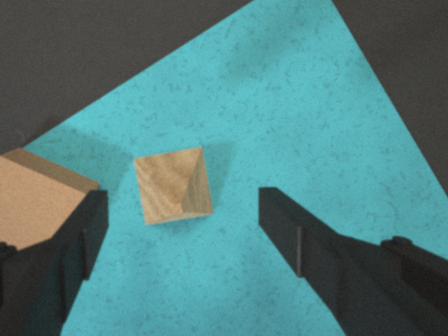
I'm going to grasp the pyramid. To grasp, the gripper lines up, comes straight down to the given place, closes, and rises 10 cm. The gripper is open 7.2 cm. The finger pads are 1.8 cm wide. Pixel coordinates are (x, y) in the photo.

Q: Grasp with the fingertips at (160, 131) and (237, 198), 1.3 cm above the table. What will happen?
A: It slips out of the fingers as they lift.
